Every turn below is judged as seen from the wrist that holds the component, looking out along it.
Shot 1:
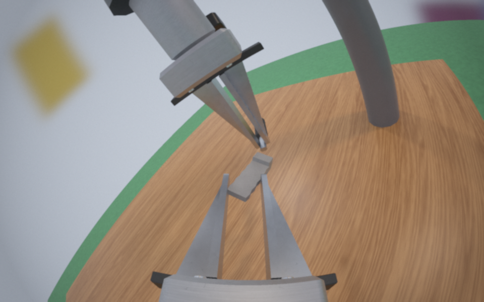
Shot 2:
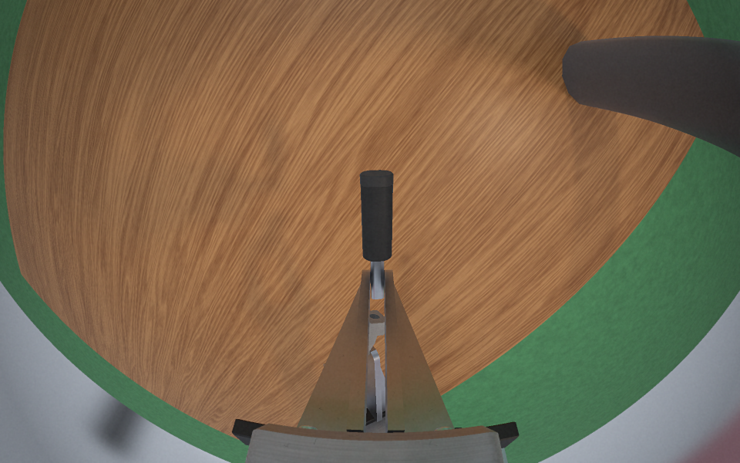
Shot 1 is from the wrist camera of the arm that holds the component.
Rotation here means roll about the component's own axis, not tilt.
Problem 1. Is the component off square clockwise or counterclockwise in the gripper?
clockwise

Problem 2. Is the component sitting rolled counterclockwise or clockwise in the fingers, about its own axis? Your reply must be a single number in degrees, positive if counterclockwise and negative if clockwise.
-6
